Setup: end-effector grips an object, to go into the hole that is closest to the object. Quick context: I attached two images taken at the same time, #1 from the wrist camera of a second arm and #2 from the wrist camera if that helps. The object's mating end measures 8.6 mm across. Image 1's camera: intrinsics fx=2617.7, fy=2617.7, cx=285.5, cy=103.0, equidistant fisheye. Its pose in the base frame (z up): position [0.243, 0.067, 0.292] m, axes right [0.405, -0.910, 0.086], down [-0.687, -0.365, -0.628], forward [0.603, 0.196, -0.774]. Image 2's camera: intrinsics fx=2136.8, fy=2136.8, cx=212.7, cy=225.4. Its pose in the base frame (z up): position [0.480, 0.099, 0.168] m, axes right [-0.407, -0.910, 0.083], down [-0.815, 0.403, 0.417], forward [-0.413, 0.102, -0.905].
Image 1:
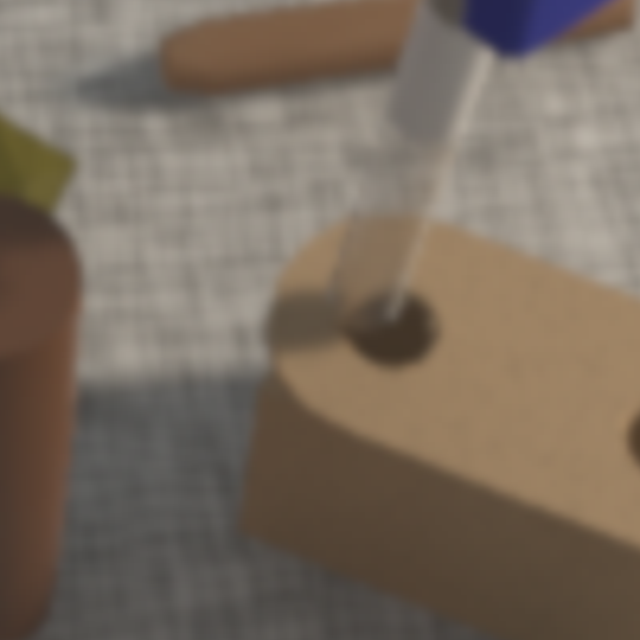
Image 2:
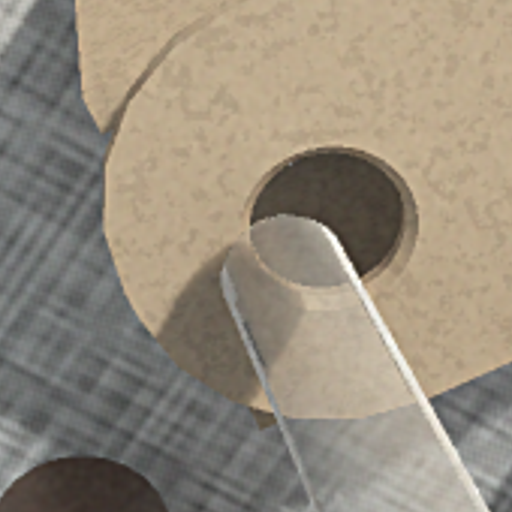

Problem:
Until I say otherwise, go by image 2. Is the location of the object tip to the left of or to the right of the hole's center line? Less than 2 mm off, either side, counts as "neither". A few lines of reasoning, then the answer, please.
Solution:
Tip at (280, 267), hole at (329, 230)
Gap along the axis ≈ 2.4 mm
Pushed straight in, it lands at (276, 251)
Its miss has a component of 56.3 px to the left
Scale that way ≈ 14.6 px/mm
Offset = 56.3 / 14.6 = 3.9 mm
=> left

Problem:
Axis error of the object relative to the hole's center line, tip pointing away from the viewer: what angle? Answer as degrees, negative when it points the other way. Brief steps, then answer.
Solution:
If it were straight, the object would be seen about 27° from end-on
It's seen about 29° from end-on
Its rear end leans 29 - 27 = 2° away from the viewer, so its tip points toward the viewer
=> -2

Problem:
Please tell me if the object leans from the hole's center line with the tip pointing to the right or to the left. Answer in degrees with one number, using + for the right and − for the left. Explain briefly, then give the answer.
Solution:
Tip at (280, 267)
30 mm back along its center line: (395, 502)
If it were straight, that would be at (341, 504)
The difference has a component of 52.3 px to the right
At about 18.2 px/mm, that's 52.3 / 18.2 = 2.9 mm
Its rear end leans asin(2.9 / 30) = 6° that way, so its tip points to the left
=> -6

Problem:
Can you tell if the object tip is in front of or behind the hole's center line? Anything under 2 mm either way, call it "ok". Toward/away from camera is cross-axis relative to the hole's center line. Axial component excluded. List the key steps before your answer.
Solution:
Image 2: tip at (280, 267), hole at (329, 230)
Image 1: tip at (361, 302), hole at (389, 326)
Let g be the gap along the axis, d the offset away from image 2's camera, and s the offset to the right in image 2
s ≈ -3.9 mm
In image 2 it looks 1.4 mm out along the axis: 0.44 g + 0.9 d + 0.03 s = 1.4
In image 1 it looks 2.2 mm out along the axis: 0.57 g - 0.76 d - 0.3 s = 2.2
Solving: g = 2.5 mm, d = 0.5 mm
=> ok
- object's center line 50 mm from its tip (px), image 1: (445, 58)
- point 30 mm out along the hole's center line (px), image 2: (400, 455)
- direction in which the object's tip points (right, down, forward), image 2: [-0.18, -0.42, 0.89]
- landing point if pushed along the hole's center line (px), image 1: (359, 313)
